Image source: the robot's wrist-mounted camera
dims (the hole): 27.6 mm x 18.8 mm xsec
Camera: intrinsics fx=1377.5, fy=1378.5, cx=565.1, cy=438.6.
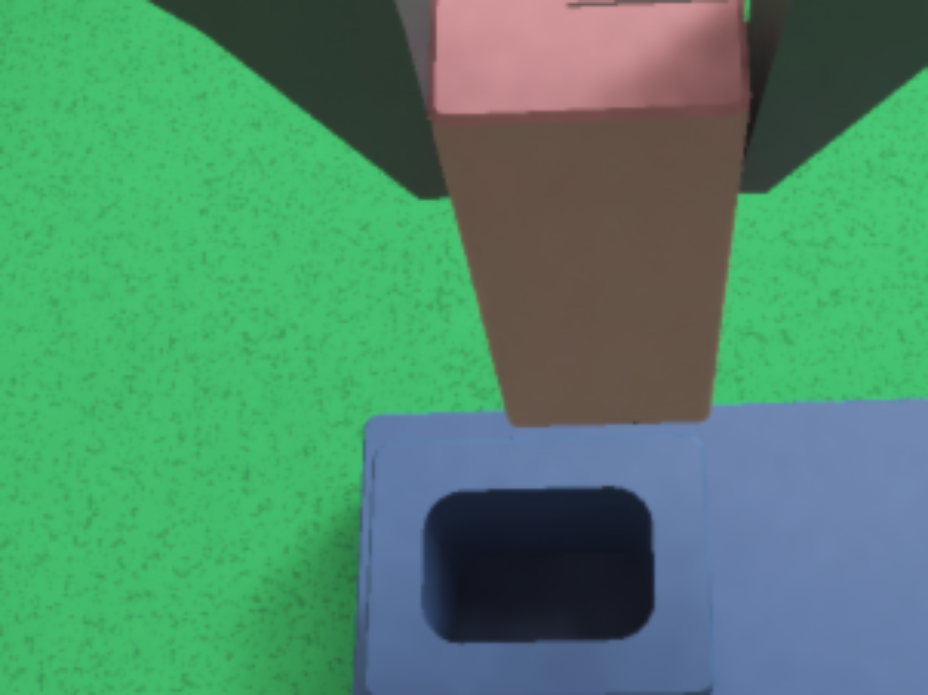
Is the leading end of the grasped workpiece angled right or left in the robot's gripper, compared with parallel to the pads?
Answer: Right

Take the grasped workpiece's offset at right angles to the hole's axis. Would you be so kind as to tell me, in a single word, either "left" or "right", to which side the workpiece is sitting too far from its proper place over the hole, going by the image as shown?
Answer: right

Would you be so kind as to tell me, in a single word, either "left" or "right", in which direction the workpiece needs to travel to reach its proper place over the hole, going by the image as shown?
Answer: left

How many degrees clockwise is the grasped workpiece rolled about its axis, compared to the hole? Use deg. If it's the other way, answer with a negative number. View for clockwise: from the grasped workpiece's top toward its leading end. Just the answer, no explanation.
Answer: 0

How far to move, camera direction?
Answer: 10 mm toward the camera.

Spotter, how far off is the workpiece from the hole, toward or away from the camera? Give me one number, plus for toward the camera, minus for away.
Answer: -10 mm

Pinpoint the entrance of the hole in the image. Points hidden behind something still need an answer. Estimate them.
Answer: (537, 563)

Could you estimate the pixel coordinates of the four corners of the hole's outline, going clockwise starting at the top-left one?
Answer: (424, 491), (651, 485), (656, 639), (420, 644)

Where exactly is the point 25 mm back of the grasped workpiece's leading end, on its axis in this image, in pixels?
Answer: (600, 256)

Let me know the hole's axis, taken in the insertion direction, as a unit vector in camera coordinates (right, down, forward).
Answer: [0.06, 0.34, 0.94]

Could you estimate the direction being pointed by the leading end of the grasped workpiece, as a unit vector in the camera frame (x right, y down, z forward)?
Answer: [0.05, 0.34, 0.94]

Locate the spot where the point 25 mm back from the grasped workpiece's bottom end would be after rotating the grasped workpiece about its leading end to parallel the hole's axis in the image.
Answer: (599, 256)

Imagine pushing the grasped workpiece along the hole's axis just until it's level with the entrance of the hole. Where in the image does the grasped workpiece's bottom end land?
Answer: (614, 471)

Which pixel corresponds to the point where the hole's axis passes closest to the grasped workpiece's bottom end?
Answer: (514, 482)
